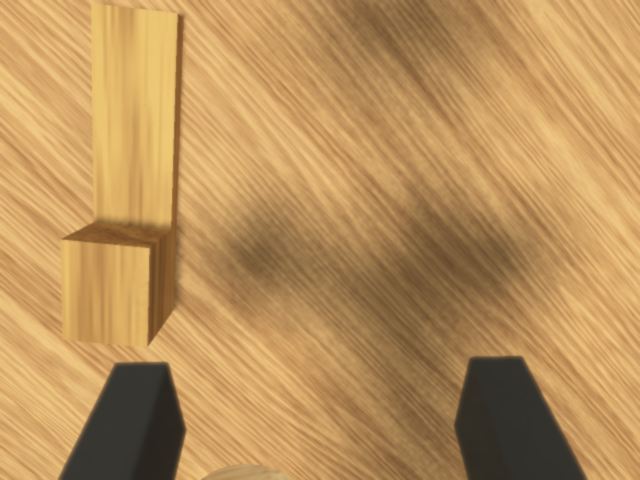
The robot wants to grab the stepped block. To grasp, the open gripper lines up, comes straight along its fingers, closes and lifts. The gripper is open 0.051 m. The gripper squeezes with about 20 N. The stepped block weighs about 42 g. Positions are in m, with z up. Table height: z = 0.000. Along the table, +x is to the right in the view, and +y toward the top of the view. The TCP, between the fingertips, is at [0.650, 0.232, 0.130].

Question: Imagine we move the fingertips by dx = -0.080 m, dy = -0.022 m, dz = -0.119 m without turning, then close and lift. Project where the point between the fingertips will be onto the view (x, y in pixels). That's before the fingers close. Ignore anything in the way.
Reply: [126, 286]

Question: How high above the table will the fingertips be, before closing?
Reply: 0.011 m

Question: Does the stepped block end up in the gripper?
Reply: Yes

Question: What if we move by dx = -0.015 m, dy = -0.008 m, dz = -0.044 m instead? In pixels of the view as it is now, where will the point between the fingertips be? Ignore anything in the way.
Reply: [262, 332]

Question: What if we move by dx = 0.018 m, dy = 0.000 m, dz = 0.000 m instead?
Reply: [420, 398]

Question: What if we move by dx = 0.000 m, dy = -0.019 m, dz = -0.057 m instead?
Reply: [318, 346]

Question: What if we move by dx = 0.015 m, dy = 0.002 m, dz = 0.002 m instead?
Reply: [404, 395]

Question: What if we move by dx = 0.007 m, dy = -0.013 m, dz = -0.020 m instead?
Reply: [351, 397]
